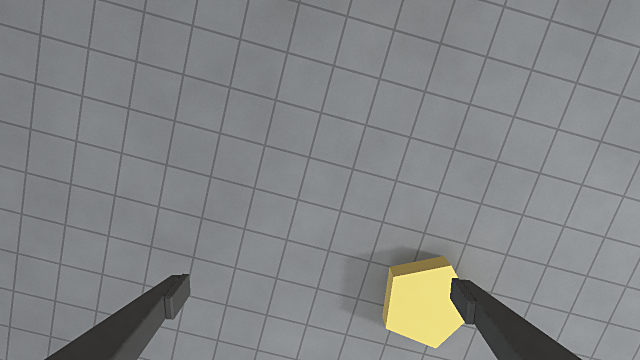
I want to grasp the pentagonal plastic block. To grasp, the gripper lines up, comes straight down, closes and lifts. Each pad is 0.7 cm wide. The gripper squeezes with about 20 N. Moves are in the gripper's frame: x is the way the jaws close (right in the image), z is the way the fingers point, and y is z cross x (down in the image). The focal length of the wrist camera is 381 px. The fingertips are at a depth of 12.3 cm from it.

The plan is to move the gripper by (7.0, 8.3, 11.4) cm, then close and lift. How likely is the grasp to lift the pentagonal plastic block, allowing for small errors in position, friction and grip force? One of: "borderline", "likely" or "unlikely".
borderline
